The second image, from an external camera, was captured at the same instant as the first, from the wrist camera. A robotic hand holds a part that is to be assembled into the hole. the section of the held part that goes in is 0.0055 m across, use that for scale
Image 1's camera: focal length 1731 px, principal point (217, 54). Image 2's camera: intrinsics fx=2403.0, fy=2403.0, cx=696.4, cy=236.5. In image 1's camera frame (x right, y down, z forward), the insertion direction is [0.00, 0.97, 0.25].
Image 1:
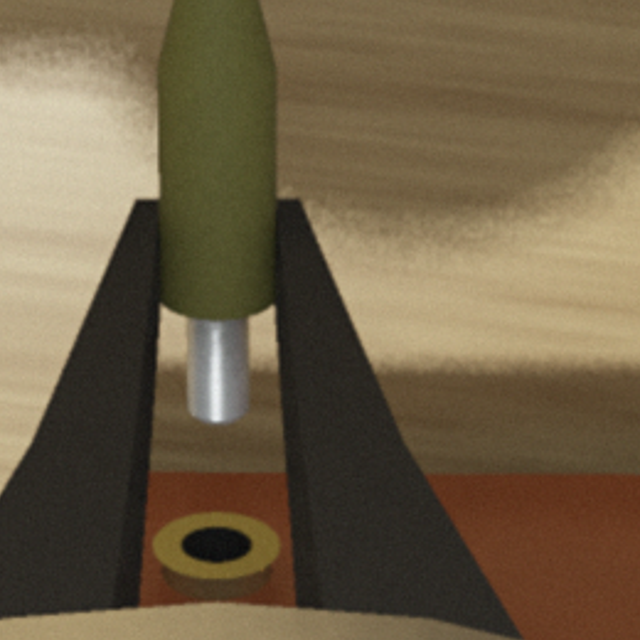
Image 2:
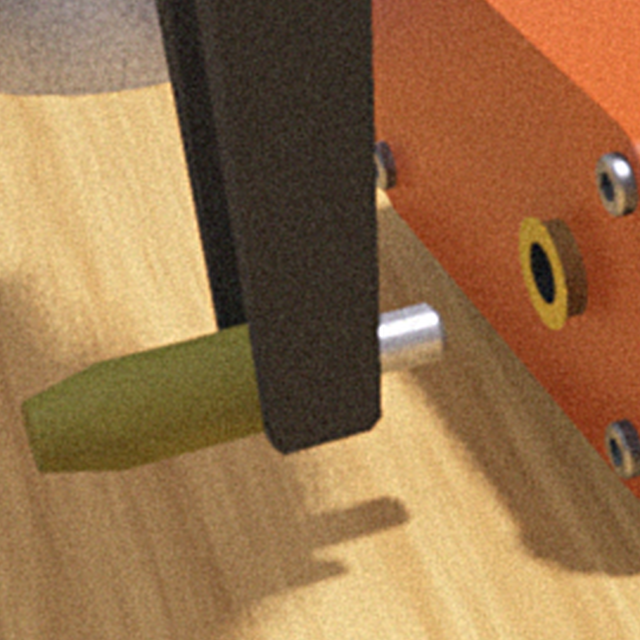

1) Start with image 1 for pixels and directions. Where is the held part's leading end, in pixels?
(218, 415)
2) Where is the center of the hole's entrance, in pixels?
(216, 544)
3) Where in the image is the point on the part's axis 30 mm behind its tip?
(216, 84)
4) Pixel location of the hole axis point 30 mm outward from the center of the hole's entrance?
(216, 219)
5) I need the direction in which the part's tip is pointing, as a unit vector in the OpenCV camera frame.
[0.01, 0.97, 0.25]
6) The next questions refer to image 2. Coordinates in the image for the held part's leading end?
(439, 329)
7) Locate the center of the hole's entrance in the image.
(542, 273)
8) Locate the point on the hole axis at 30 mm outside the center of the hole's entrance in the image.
(238, 352)
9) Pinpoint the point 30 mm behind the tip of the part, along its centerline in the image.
(126, 412)
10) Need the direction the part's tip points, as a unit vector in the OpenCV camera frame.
[0.89, -0.23, 0.40]
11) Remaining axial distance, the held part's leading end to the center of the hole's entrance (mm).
11 mm
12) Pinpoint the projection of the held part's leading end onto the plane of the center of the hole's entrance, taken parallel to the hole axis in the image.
(543, 301)
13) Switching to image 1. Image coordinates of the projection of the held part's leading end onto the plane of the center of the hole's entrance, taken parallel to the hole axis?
(218, 525)
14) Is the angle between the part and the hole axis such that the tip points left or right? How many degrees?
0 degrees
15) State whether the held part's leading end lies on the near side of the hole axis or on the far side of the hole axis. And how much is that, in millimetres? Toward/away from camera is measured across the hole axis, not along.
far side, 3 mm
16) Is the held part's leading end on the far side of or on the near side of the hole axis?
far side
